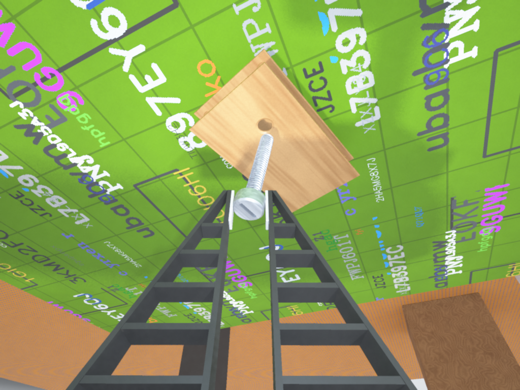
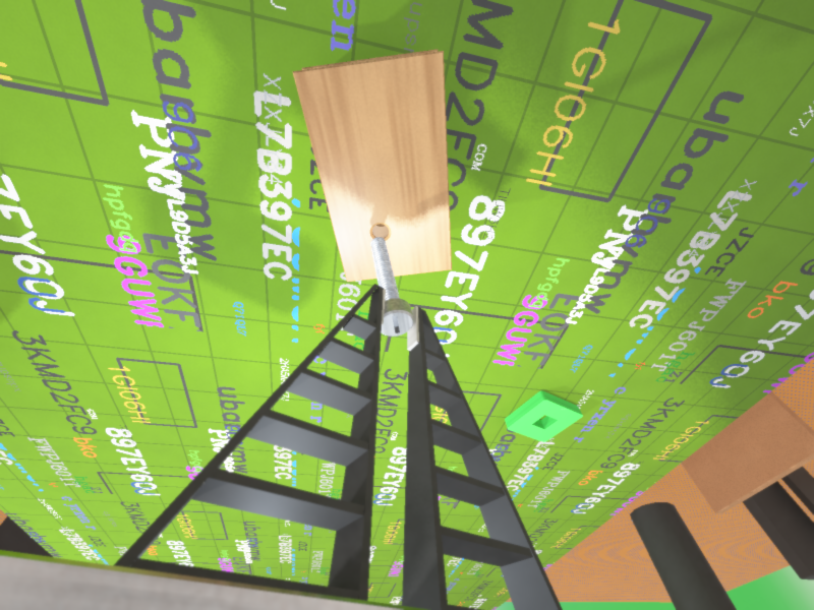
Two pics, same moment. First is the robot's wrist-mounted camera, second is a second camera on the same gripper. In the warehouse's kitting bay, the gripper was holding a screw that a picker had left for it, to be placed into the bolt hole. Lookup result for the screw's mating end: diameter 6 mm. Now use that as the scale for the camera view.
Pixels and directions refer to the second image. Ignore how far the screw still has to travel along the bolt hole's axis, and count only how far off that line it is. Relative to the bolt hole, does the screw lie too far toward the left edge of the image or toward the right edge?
It lies too far toward the left edge.
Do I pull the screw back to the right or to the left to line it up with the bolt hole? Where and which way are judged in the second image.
right
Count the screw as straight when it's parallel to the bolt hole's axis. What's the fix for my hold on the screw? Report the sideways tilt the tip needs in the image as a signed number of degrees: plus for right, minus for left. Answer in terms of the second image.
8°
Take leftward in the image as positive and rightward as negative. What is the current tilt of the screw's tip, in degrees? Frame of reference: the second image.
8°
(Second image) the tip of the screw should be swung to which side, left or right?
right
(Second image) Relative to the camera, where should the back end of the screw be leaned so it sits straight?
Toward the camera
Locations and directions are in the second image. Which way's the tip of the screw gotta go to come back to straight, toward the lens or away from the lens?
Away
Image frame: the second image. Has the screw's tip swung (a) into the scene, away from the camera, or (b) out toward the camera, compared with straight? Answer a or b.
b
